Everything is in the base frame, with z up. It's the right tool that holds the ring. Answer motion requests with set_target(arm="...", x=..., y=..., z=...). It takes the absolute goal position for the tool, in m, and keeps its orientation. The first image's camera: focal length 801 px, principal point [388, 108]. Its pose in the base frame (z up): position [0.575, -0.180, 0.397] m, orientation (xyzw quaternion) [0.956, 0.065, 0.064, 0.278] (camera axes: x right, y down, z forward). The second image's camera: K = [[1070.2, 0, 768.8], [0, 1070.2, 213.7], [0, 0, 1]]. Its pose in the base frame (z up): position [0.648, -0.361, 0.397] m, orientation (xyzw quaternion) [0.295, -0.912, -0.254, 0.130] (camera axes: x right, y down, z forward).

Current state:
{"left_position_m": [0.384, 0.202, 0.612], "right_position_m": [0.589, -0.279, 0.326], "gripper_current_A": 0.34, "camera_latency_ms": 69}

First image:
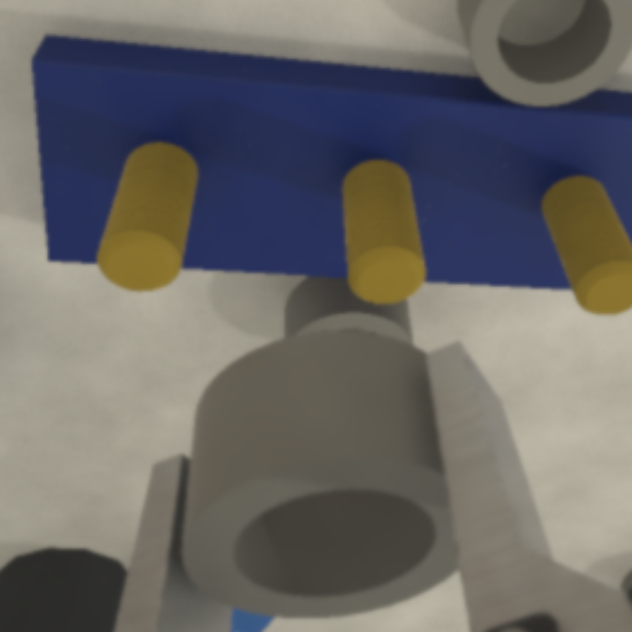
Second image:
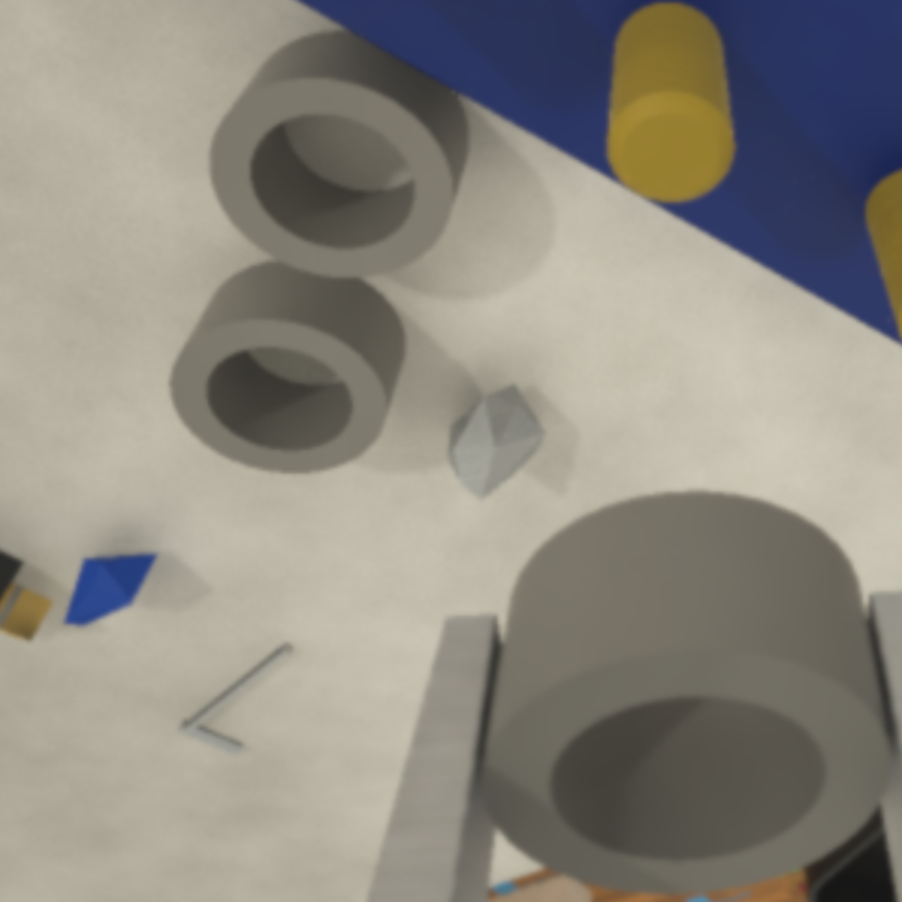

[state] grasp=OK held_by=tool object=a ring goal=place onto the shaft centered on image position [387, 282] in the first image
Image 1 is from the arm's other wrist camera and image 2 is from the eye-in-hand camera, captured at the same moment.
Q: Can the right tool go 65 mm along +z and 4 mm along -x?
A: set_target(arm="right", x=0.585, y=-0.279, z=0.391)

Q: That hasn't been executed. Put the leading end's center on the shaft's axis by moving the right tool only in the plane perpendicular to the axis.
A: set_target(arm="right", x=0.606, y=-0.302, z=0.326)
